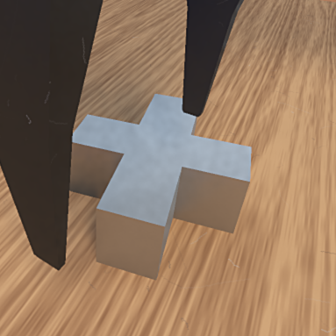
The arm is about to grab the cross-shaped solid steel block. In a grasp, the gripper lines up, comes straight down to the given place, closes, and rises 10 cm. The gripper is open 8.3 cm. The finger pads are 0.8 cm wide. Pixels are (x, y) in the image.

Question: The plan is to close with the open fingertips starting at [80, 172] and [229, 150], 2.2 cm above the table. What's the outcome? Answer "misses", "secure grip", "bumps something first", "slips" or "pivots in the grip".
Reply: secure grip
